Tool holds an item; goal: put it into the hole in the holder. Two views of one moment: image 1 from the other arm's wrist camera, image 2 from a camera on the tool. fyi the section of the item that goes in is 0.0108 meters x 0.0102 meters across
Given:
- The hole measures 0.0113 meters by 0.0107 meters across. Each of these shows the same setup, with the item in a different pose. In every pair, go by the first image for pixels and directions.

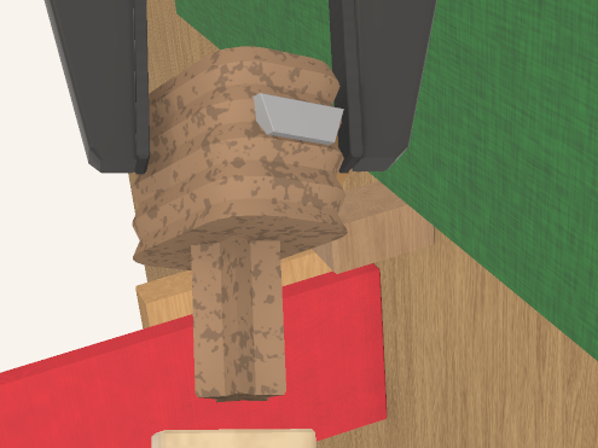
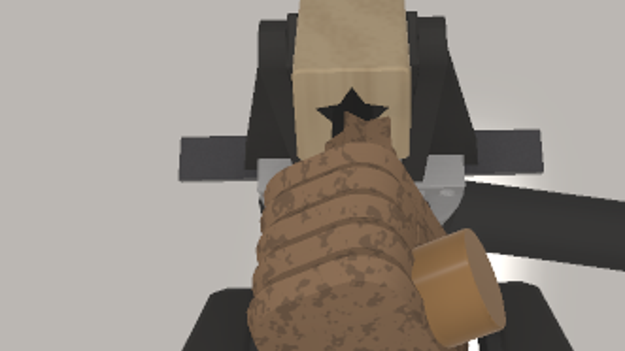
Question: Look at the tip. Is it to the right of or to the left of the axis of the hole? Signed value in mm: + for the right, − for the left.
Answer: 1.6
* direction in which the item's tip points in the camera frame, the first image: [0.01, 0.98, -0.18]

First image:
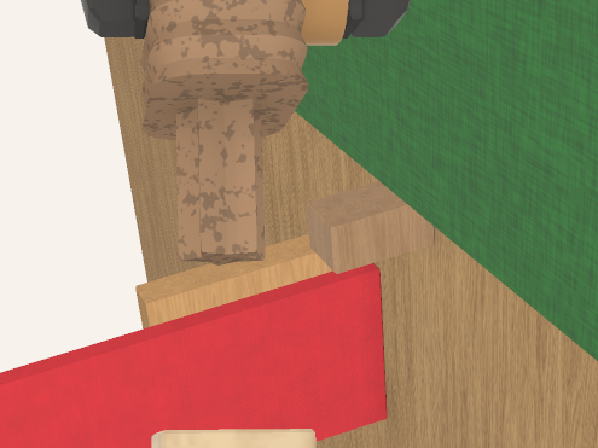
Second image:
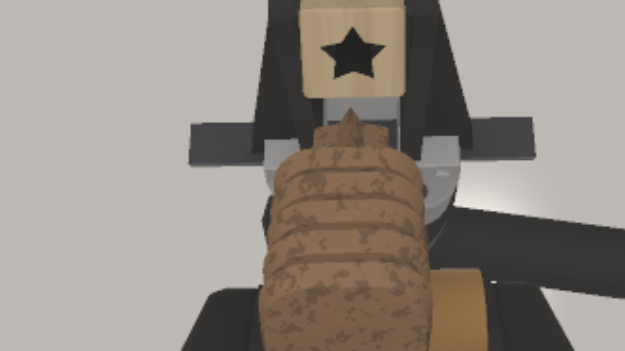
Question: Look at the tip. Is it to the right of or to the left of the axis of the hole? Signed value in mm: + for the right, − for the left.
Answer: -0.1
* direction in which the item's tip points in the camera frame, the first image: [0.01, 0.99, -0.12]
